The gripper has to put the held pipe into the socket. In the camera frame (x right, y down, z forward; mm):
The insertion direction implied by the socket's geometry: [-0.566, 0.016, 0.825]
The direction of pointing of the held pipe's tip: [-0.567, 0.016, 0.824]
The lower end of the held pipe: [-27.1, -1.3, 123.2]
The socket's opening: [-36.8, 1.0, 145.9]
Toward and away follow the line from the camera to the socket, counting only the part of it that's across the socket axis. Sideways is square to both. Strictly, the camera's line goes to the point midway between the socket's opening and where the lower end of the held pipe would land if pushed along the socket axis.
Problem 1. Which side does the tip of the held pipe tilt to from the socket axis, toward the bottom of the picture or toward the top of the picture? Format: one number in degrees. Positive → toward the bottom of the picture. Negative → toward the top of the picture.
0
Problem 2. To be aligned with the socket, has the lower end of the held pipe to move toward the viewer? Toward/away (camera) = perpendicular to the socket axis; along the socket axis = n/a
no
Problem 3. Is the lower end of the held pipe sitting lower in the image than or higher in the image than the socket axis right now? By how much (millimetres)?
2 mm higher
